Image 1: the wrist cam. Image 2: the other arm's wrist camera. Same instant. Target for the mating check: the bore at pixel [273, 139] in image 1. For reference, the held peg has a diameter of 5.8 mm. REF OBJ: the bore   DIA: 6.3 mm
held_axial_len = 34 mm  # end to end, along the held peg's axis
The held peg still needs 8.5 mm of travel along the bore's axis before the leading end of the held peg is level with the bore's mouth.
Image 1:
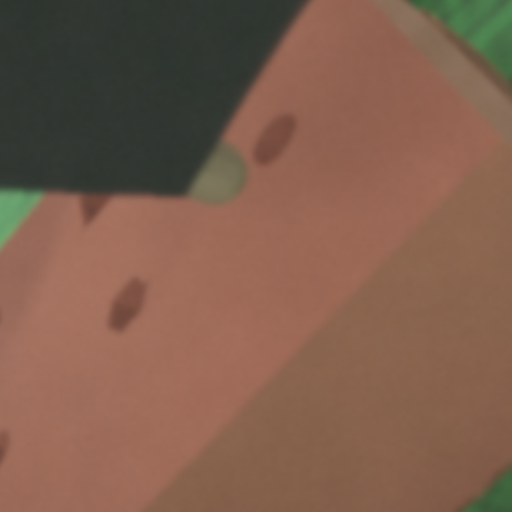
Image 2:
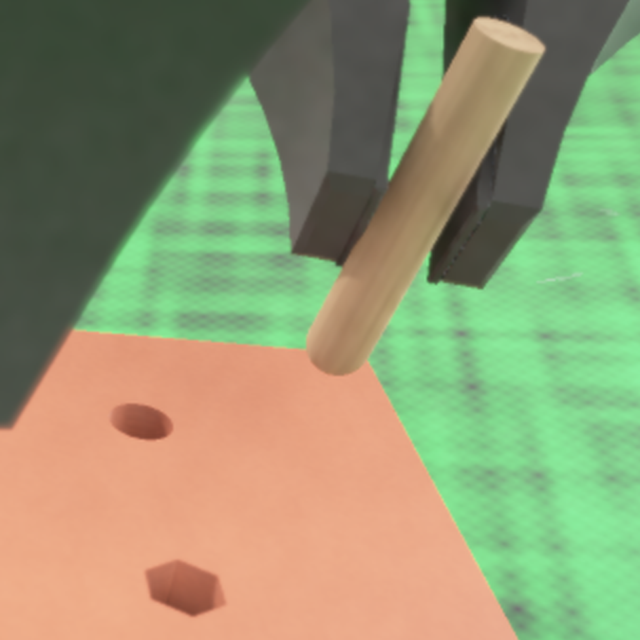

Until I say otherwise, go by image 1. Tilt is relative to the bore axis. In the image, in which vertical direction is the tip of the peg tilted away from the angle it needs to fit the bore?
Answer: Up
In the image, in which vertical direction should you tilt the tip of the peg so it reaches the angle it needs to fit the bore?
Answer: Down
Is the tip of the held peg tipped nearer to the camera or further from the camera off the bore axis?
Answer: Further
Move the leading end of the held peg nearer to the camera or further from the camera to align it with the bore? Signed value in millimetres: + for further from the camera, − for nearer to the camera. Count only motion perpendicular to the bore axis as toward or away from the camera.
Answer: 14.8
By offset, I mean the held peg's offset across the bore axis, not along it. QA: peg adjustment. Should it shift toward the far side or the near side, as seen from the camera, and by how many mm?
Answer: Far side, 14.8 mm
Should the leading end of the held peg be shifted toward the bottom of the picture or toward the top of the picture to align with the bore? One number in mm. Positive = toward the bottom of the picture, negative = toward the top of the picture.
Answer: -5.3
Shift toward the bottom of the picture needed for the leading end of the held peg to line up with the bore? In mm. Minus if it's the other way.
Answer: -5.3
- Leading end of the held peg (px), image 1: (238, 183)
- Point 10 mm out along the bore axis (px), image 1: (199, 89)
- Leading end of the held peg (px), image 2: (325, 368)
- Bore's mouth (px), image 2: (141, 421)
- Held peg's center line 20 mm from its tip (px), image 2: (424, 188)
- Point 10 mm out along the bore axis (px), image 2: (161, 332)
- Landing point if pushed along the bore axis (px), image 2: (302, 442)
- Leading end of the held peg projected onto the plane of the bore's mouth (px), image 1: (307, 228)
